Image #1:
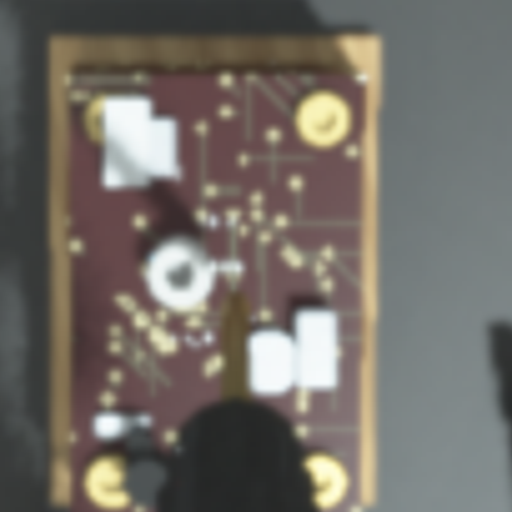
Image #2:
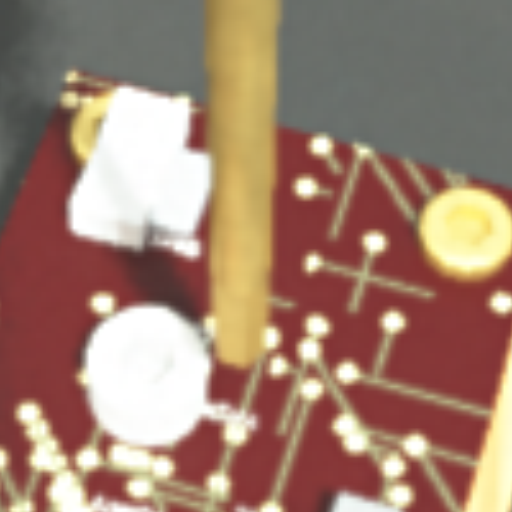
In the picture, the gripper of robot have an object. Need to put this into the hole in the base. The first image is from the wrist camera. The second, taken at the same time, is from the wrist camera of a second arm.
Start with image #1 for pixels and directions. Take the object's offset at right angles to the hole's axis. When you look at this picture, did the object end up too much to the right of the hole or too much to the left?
right
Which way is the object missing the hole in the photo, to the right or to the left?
It's missing it to the right.
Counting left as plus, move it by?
6.7 mm
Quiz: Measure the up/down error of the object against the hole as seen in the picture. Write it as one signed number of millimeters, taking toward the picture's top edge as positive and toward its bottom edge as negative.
-1.9 mm
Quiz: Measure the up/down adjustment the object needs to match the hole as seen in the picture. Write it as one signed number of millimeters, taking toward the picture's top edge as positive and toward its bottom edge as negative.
+1.9 mm
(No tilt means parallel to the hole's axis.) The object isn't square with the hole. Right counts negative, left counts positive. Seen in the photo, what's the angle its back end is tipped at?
1.5°
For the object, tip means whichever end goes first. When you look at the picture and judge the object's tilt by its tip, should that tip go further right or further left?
The tip should go further left.
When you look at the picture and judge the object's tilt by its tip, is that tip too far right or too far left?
The tip is too far right.
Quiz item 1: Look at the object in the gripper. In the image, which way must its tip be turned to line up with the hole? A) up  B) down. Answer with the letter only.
B
